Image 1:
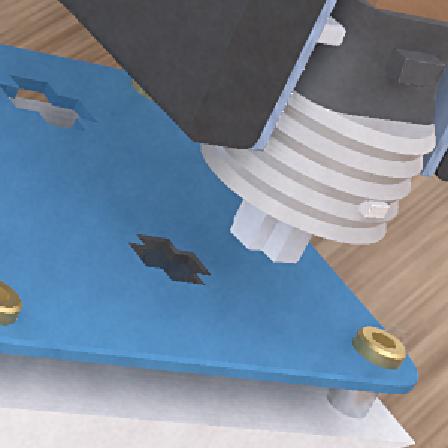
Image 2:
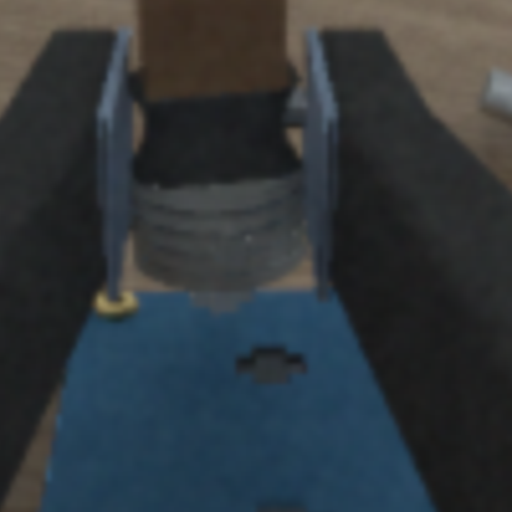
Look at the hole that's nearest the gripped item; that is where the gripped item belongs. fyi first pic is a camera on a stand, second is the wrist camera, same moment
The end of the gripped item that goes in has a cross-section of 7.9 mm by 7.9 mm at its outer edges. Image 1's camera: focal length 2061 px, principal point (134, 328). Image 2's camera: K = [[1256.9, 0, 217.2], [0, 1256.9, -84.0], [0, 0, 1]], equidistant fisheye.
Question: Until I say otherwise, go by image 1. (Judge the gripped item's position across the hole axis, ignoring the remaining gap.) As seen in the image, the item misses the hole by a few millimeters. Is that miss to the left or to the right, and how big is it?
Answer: To the right, 8.2 mm
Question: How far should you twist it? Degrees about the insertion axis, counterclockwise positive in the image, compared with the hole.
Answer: -8
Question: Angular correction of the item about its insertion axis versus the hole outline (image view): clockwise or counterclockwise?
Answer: clockwise
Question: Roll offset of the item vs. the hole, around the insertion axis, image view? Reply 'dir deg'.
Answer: ccw 8
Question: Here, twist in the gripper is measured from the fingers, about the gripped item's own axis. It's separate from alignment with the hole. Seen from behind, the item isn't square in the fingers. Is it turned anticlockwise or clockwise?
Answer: anticlockwise
